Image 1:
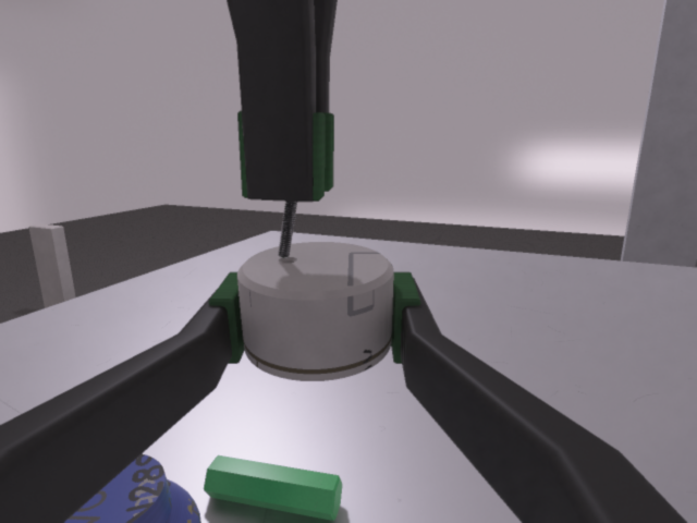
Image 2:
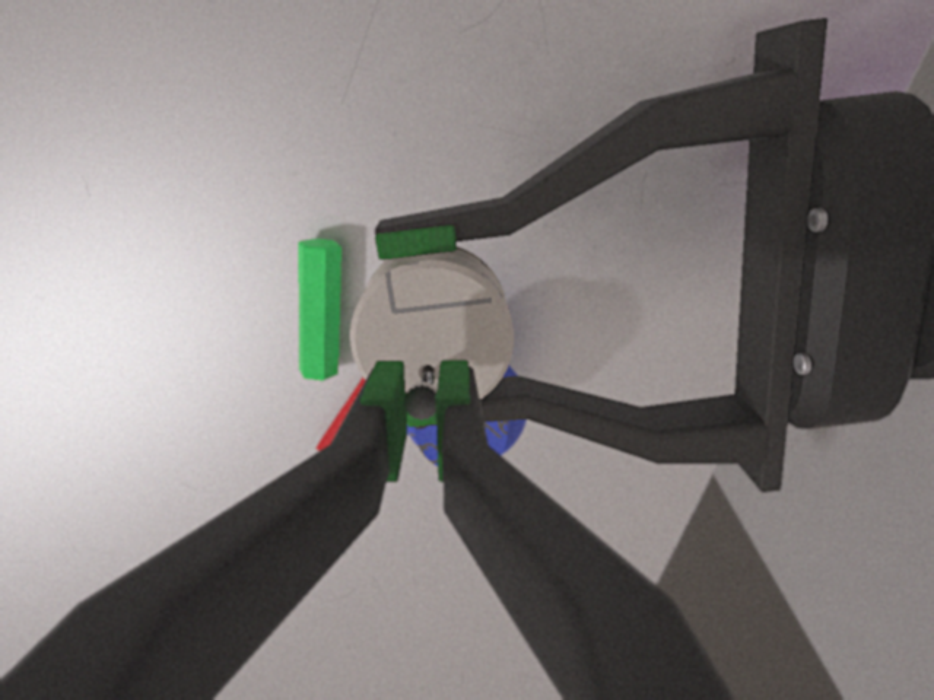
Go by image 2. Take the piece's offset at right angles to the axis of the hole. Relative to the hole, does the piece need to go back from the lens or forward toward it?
Forward toward the lens, 1.0 mm.
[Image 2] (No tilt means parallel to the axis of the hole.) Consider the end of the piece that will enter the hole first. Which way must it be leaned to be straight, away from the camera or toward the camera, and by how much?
Toward the camera, 11°
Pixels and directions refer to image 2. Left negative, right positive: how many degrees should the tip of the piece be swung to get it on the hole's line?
-3°
